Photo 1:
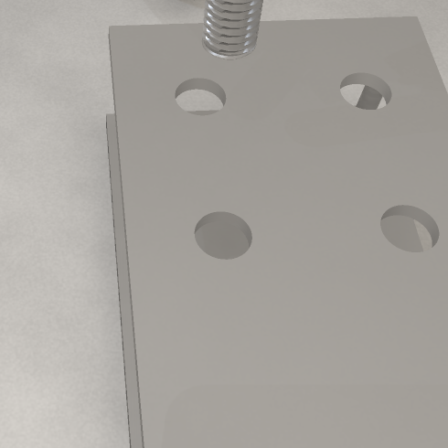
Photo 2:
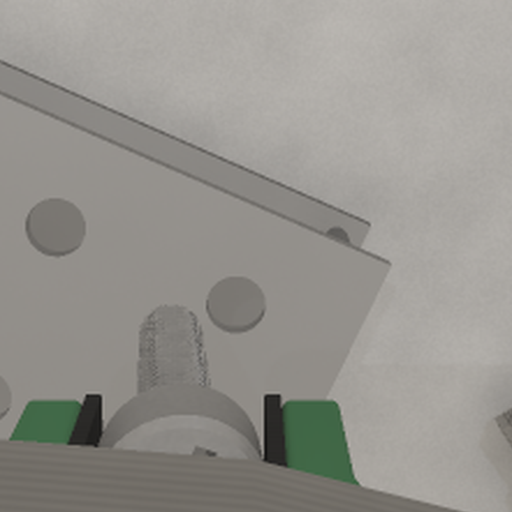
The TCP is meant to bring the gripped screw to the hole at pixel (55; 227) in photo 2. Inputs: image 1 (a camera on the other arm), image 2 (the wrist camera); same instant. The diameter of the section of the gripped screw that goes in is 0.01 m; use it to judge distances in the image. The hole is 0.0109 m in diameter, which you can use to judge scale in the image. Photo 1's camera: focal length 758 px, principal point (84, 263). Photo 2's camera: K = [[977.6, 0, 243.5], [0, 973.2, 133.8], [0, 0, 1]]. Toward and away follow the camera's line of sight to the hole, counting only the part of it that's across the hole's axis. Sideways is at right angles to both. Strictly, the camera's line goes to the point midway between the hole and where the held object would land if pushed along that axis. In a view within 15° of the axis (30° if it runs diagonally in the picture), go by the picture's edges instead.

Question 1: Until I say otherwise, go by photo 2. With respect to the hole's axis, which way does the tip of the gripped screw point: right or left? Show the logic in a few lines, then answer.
Tip at (170, 332)
30 mm back along its center line: (176, 415)
If it were straight, that would be at (153, 416)
The difference has a component of 20.6 px right
At about 7.81 px/mm, that's 20.6 / 7.81 = 2.6 mm
Its rear end leans asin(2.6 / 30) = 5° that way, so its tip points left
Final answer: left
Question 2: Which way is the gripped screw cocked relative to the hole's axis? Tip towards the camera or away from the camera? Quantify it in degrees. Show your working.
Tip at (170, 332)
30 mm back along its center line: (176, 415)
If it were straight, that would be at (153, 416)
The difference has a component of 9.4 px towards the camera
At about 7.41 px/mm, that's 9.4 / 7.41 = 1.3 mm
Its rear end leans asin(1.3 / 30) = 2° that way, so its tip points away from the camera
Final answer: 2° away
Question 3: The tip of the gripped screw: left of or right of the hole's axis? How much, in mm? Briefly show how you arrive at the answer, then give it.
Tip at (170, 332), hole at (55, 227)
Gap along the axis ≈ 24.6 mm
Pushed straight in, it lands at (180, 284)
Its miss has a component of 137.4 px right
Scale that way ≈ 5.52 px/mm
Offset = 137.4 / 5.52 = 24.9 mm
Final answer: 24.9 mm right
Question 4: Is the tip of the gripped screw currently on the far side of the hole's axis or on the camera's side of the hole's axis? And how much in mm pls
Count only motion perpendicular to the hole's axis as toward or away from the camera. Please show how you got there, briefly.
Photo 2: tip at (170, 332), hole at (55, 227)
Photo 1: tip at (228, 43), hole at (223, 235)
Let g be the gap along the axis, d the offset away from photo 2's camera, and s the offset to the right in photo 2
s ≈ 24.9 mm
In photo 2 it looks 2.7 mm out along the axis: 0.31 g + 0.93 d - 0.21 s = 2.7
In photo 1 it looks 33.4 mm out along the axis: 0.57 g + 0.28 d + 0.77 s = 33.4
Solving: g = 24.8 mm, d = 0.2 mm
Final answer: 0.2 mm to the far side
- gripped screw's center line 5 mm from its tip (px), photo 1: (231, 19)
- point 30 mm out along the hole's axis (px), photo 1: (252, 128)
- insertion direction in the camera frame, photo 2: [0.00, -0.16, 0.99]
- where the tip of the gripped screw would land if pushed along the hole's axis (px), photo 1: (209, 134)
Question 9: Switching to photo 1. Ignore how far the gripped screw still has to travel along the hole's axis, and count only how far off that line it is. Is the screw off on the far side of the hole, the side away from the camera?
Yes
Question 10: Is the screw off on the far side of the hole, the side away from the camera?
Yes
